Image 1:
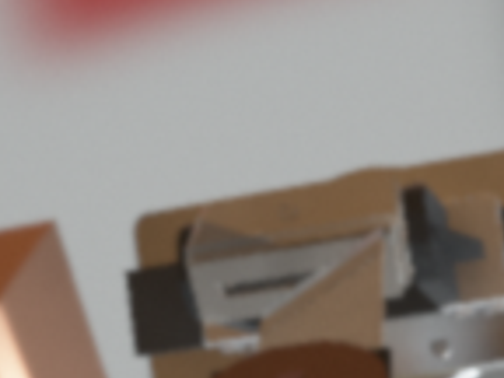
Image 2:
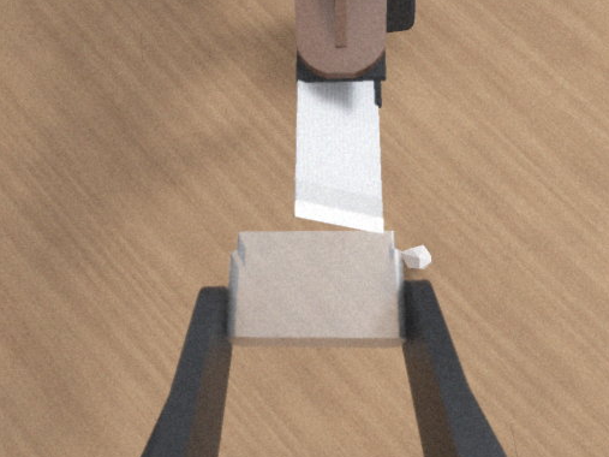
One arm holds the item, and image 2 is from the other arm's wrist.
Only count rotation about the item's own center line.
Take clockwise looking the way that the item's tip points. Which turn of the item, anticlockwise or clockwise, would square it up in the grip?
Clockwise
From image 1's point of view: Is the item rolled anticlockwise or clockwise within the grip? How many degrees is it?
Anticlockwise, 28°
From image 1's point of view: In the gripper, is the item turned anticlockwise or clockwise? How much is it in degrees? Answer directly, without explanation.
Anticlockwise, 28°
